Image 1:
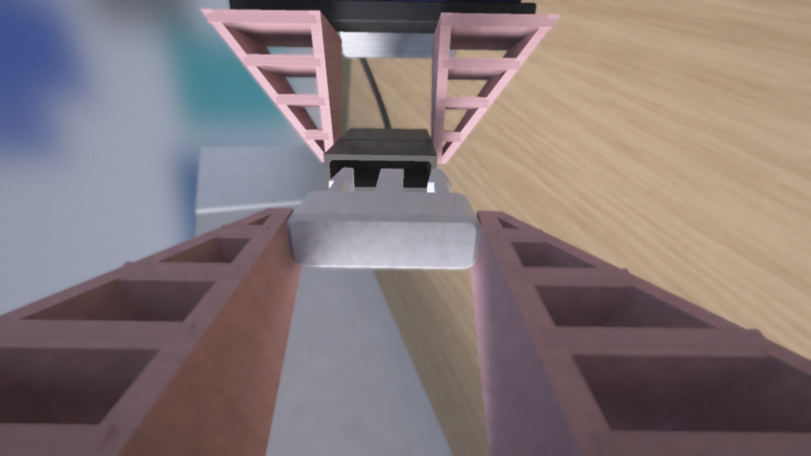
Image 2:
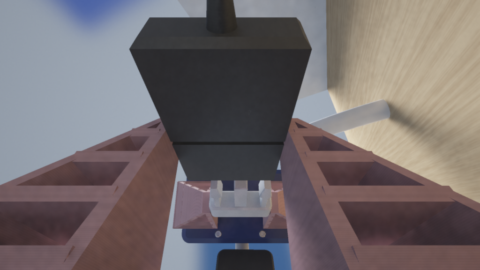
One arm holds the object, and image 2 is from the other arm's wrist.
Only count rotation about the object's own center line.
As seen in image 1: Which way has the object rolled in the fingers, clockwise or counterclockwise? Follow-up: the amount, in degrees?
0 degrees

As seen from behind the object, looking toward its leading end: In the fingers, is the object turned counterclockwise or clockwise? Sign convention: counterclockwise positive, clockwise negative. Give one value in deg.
0

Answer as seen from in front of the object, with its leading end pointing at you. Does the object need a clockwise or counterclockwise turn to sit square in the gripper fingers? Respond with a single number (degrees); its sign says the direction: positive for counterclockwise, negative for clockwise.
0
